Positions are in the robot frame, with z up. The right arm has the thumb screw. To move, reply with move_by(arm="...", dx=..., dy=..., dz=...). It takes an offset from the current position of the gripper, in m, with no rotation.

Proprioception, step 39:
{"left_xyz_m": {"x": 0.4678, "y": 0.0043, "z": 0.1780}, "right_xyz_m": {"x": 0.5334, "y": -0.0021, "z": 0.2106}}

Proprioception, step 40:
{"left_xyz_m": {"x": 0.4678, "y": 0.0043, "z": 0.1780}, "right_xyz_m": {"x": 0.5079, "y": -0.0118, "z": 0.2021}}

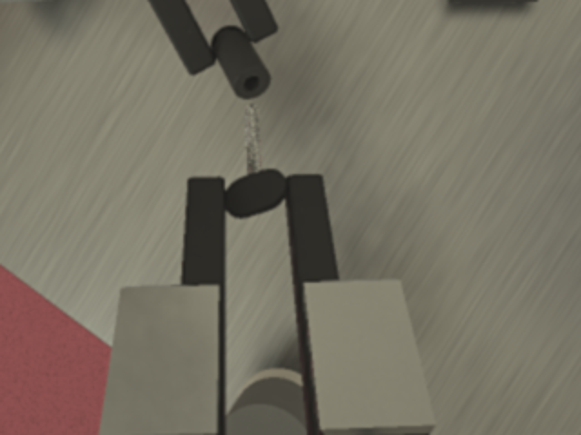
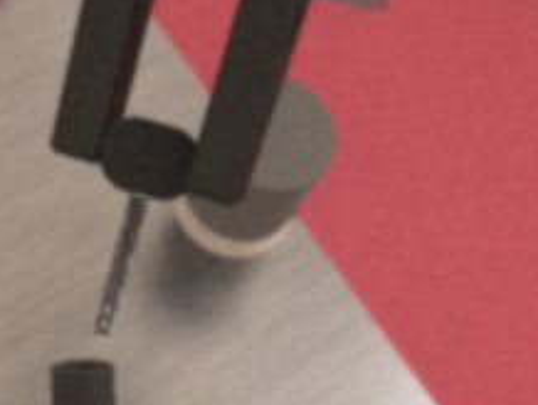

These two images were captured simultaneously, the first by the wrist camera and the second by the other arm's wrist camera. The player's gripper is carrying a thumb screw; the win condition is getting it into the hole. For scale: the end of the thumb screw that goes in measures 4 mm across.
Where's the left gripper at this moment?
{"x": 0.4678, "y": 0.0043, "z": 0.1780}
